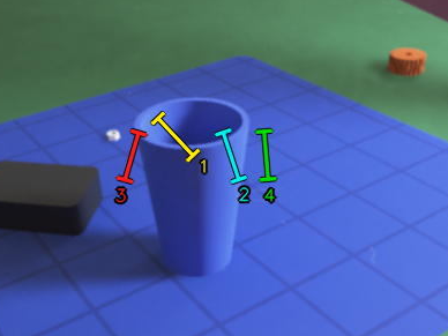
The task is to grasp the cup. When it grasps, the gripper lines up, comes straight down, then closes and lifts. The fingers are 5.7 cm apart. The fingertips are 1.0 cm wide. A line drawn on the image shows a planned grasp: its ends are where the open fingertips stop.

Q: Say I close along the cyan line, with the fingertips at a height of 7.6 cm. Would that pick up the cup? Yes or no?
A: No
